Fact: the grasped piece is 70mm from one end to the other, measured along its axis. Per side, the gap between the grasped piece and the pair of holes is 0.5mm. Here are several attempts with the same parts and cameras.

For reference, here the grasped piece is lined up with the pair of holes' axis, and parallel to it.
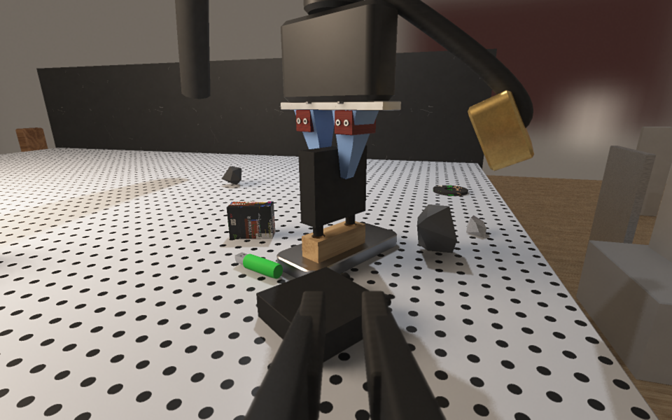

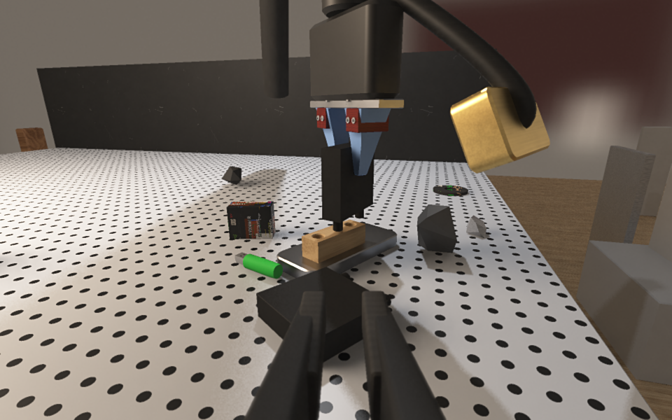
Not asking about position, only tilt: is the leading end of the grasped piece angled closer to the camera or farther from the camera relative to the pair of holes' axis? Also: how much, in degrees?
0.0 degrees
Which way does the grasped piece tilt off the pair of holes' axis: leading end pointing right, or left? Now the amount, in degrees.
0.0 degrees
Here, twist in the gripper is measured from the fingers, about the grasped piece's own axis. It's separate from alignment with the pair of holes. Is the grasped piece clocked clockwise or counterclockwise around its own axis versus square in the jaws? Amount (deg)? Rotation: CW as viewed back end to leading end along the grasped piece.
counterclockwise, 30.4 degrees
